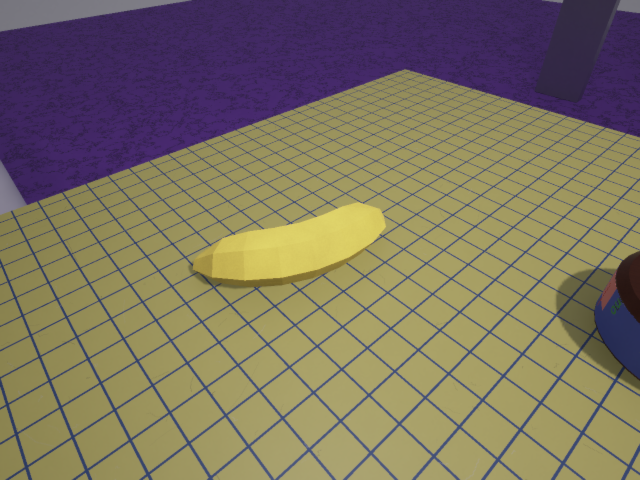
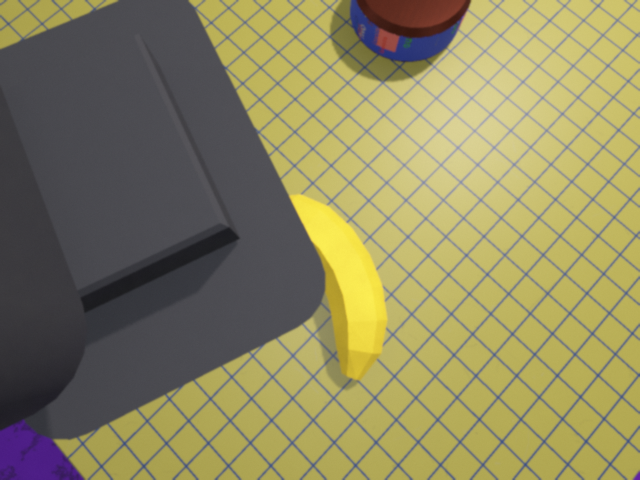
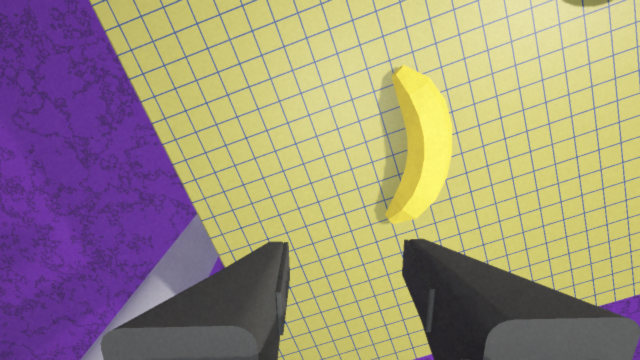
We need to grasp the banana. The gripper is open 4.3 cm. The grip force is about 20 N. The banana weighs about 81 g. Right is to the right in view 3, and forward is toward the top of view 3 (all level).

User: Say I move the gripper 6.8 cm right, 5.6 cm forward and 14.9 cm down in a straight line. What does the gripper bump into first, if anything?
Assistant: Nothing
